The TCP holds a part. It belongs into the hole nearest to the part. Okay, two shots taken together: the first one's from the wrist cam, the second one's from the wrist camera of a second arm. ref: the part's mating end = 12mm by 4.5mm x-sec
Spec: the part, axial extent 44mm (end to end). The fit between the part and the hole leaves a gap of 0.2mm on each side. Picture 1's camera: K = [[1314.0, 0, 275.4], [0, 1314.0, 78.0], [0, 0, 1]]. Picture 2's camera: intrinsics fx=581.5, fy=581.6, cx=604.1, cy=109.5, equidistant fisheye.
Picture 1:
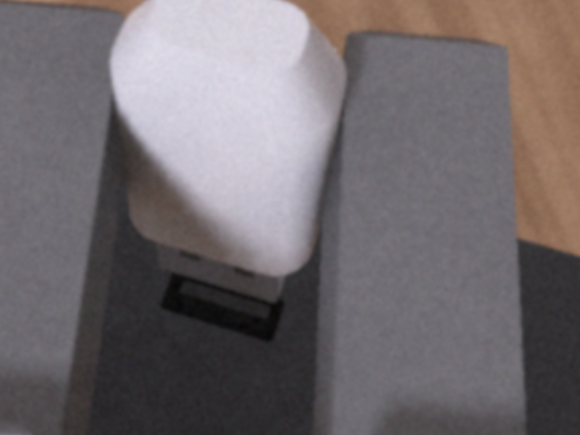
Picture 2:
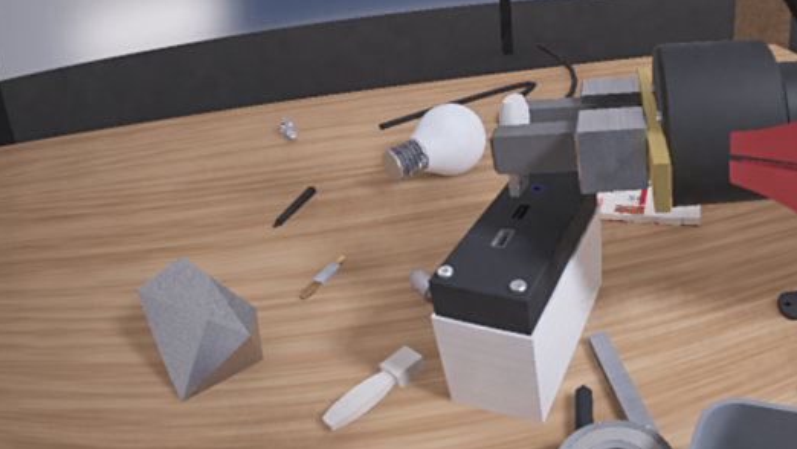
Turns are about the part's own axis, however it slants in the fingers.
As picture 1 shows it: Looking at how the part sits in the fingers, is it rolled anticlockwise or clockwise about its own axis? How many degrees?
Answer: clockwise, 13°
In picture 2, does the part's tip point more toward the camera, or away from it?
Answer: away
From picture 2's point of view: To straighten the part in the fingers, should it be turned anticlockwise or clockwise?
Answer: anticlockwise
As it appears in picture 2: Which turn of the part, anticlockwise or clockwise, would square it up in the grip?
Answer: anticlockwise
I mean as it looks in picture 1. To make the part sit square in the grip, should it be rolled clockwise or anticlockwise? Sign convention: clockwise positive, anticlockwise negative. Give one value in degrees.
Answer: -13
